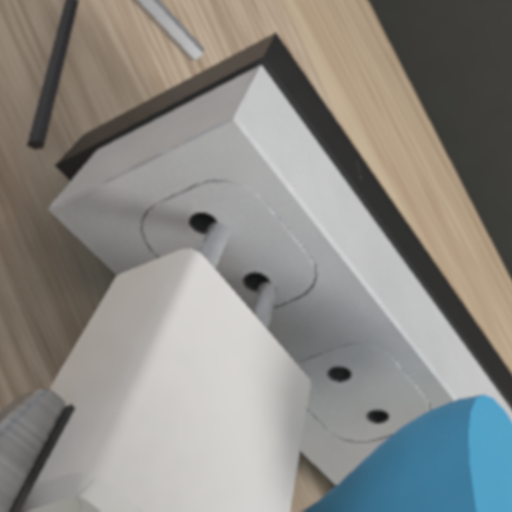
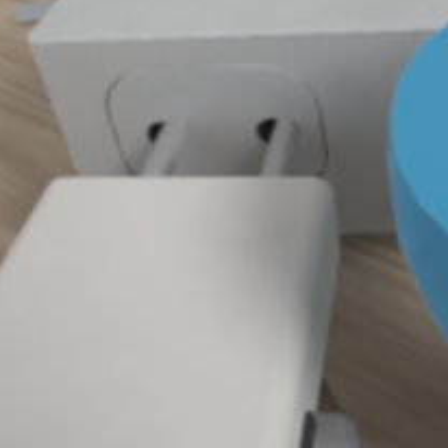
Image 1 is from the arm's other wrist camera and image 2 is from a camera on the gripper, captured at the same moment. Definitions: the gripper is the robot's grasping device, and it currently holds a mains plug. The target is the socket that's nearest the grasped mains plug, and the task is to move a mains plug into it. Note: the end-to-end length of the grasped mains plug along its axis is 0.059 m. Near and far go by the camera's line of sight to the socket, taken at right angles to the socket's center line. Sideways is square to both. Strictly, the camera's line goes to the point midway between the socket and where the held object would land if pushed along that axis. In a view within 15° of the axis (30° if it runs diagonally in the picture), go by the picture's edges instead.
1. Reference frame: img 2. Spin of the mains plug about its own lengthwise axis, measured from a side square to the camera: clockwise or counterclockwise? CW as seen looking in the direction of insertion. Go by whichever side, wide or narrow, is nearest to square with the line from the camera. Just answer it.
Counterclockwise
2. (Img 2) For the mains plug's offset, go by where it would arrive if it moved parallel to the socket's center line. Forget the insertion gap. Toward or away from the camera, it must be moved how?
Away from the camera
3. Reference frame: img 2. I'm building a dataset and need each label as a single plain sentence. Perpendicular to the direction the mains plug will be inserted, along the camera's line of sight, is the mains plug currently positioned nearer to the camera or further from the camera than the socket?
It is positioned nearer to the camera.
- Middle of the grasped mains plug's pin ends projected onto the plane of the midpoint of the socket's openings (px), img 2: (233, 125)
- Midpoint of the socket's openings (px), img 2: (219, 133)
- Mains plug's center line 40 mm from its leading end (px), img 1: (182, 440)
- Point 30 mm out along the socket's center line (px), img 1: (184, 376)
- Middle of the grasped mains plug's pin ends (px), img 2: (233, 125)
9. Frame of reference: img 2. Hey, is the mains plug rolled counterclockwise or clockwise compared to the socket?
Clockwise
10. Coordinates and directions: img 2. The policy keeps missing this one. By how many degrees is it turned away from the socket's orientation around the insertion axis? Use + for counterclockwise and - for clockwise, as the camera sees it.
-2.4°
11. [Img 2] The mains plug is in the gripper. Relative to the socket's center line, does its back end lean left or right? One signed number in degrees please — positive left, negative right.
0.0
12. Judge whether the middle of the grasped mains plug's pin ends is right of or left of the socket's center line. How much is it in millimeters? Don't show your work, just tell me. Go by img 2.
Right, 1.8 mm
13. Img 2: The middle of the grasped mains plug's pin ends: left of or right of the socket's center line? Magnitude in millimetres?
Right, 1.8 mm
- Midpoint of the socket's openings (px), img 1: (230, 253)
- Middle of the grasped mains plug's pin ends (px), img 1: (245, 259)
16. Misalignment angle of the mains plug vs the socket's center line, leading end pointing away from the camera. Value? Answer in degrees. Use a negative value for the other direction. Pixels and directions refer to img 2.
0.0
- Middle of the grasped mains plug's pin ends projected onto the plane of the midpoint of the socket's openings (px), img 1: (245, 259)
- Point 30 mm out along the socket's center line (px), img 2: (159, 289)
